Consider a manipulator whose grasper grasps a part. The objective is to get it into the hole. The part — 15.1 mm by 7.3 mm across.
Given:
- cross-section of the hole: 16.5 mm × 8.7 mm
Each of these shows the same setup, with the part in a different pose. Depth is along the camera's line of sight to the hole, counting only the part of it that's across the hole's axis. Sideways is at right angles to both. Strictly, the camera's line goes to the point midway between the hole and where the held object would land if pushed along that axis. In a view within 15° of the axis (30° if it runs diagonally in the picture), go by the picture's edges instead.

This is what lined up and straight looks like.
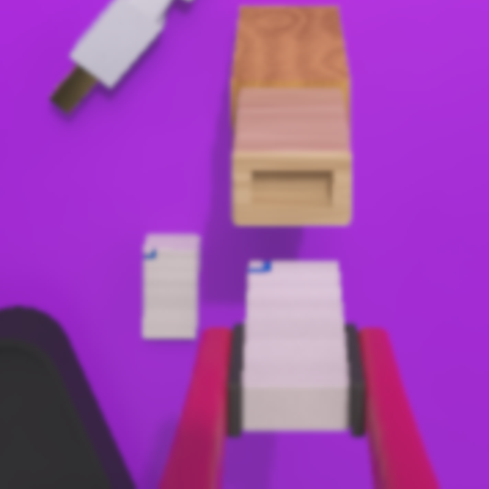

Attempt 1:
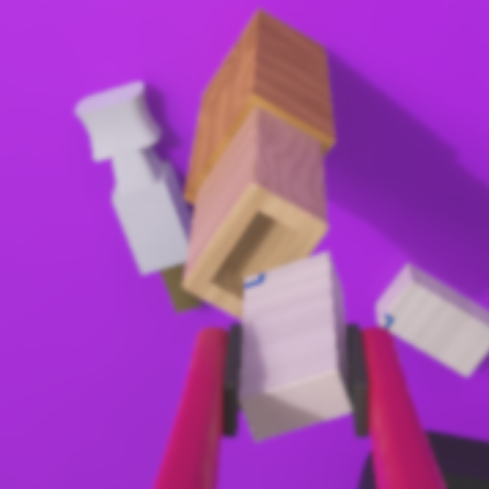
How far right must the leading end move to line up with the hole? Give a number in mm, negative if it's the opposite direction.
-6.7
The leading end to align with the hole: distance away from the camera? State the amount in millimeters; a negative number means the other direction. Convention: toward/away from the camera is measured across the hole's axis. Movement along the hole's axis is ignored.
-2.7
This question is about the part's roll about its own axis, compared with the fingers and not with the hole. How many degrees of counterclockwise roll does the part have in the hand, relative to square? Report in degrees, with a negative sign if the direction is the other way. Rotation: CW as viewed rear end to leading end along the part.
+20
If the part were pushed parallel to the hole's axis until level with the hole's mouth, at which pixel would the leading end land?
[293, 272]

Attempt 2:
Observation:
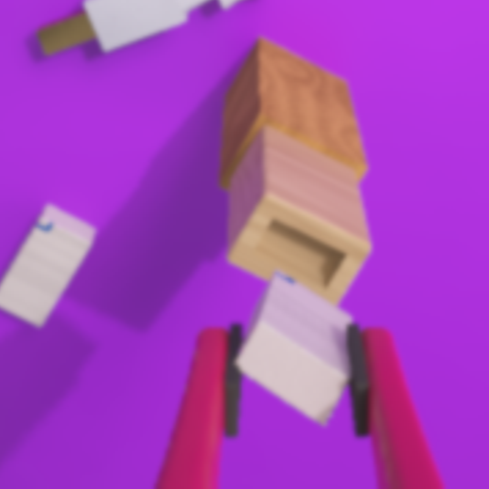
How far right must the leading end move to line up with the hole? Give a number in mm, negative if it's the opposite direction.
+0.1
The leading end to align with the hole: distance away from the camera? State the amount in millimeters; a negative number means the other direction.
+1.6
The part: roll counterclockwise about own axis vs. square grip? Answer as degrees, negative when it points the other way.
-30
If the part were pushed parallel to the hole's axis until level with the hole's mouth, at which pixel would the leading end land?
[298, 246]

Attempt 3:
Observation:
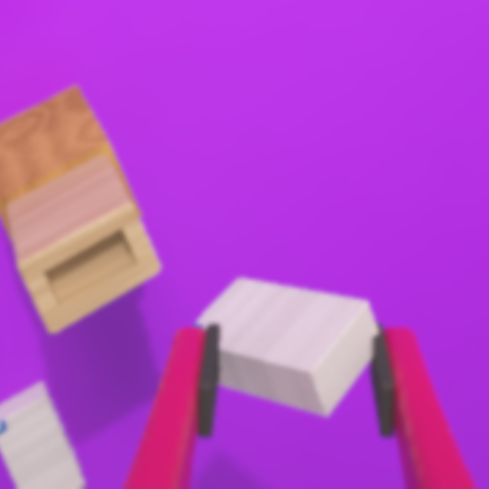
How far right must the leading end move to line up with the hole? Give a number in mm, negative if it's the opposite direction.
-15.2
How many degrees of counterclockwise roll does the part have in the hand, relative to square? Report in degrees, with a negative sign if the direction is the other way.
+30
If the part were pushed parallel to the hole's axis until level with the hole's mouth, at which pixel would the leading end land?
[169, 241]

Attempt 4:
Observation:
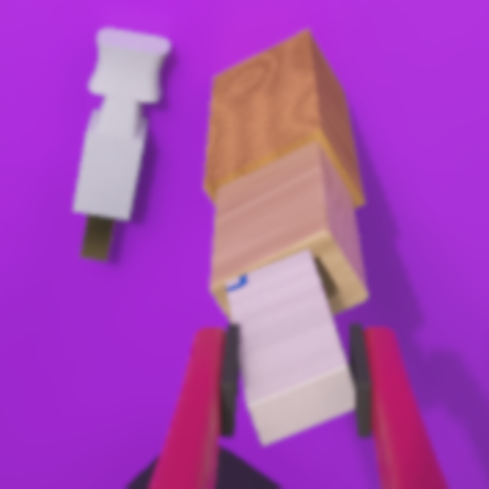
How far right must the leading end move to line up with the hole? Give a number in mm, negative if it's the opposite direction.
+2.6
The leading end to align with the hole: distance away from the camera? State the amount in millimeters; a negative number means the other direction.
+5.0
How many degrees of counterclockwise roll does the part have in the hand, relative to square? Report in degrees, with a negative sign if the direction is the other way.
+18
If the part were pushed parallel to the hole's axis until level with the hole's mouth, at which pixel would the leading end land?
[273, 270]

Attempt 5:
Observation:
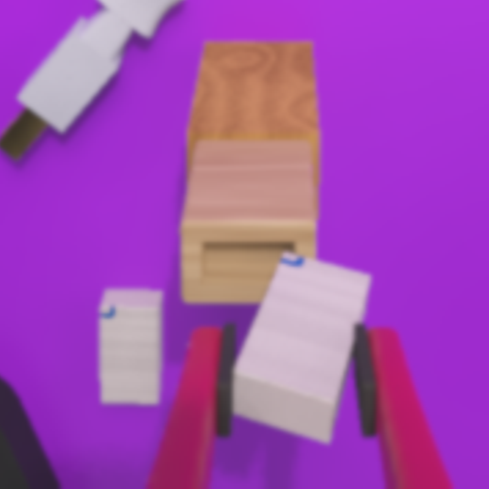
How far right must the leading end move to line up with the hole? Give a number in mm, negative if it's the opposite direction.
-13.2
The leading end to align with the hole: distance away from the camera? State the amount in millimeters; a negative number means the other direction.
+0.4
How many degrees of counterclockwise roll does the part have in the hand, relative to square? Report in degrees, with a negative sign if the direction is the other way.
-7
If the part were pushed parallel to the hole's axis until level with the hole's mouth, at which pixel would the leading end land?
[323, 261]

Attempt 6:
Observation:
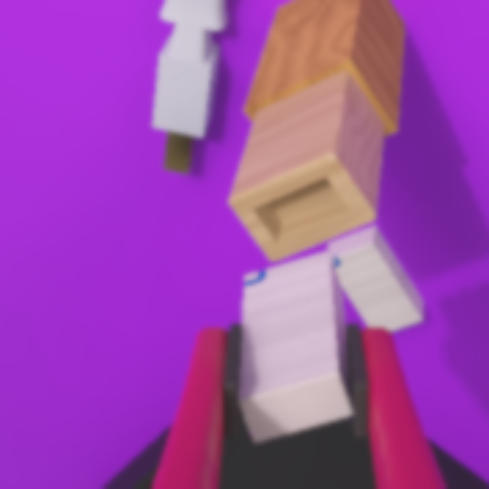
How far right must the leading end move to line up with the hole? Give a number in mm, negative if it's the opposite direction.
-1.1
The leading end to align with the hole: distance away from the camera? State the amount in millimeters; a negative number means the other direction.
-1.4
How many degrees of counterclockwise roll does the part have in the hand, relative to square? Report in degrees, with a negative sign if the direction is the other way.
+18
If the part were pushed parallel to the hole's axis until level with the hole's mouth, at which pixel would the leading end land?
[305, 218]

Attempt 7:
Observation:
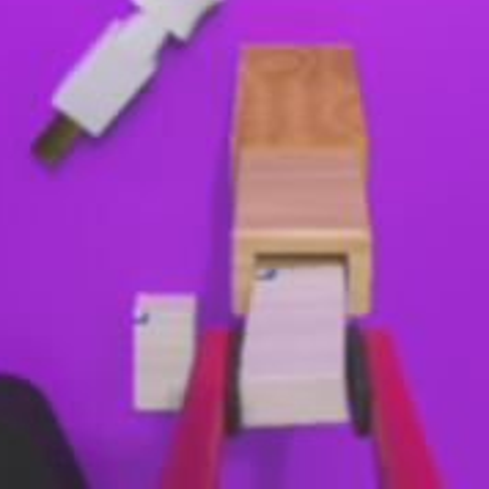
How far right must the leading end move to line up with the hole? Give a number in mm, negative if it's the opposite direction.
+0.1
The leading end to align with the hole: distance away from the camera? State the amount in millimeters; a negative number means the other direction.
-1.6
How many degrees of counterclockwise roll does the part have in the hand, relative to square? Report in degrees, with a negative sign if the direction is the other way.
+6
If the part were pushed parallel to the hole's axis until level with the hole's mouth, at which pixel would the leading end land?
[300, 283]
